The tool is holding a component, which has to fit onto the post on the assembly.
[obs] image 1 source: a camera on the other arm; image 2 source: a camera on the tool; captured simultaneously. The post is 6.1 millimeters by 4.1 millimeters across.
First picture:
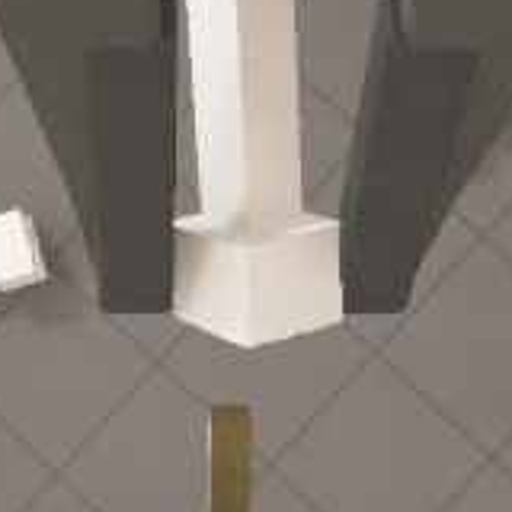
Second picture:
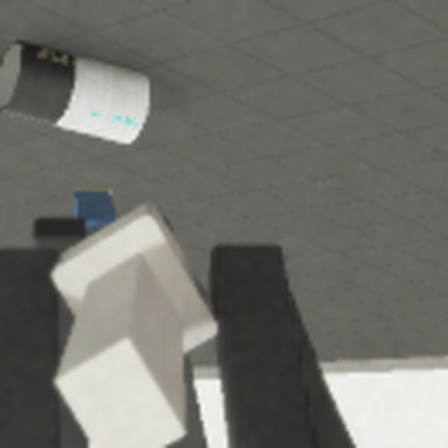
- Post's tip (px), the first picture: (230, 416)
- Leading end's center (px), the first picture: (256, 319)
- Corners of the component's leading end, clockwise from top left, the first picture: (171, 316), (266, 291), (346, 321), (246, 350)
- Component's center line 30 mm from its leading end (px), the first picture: (240, 19)
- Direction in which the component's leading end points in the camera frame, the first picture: [0.08, 0.92, 0.38]
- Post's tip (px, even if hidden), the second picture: (109, 328)
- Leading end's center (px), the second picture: (137, 283)
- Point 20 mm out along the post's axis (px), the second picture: (115, 371)
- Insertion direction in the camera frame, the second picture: [0.00, 0.01, 1.00]
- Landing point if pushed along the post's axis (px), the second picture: (133, 269)
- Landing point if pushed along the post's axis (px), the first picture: (254, 392)
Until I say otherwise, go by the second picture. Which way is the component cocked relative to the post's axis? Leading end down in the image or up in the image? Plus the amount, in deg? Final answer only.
0°
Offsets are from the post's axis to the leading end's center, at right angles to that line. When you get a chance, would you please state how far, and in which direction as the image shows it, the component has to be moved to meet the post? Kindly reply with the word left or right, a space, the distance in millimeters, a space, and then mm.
left 3 mm
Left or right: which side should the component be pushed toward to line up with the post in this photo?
left
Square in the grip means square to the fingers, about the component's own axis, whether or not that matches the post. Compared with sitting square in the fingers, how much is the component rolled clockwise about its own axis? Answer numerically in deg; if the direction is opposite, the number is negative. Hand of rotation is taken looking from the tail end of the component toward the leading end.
-31
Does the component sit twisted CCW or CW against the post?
It sits twisted 31° CCW.
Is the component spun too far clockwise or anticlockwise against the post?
anticlockwise
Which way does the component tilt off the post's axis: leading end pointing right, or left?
Right
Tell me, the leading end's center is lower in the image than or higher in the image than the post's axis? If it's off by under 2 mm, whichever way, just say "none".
Higher
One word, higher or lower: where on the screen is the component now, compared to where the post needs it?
higher
